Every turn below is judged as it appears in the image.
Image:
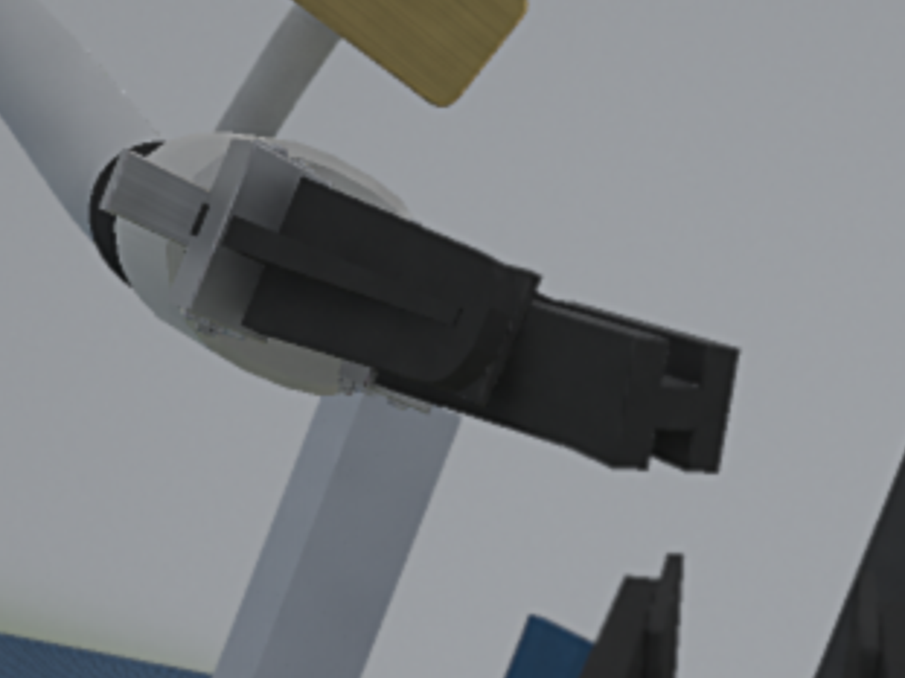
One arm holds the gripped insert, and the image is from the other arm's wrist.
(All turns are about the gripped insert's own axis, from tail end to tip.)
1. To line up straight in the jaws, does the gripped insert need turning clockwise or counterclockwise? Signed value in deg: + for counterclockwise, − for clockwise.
-18
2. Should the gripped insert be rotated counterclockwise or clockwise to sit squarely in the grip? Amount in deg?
18 deg clockwise
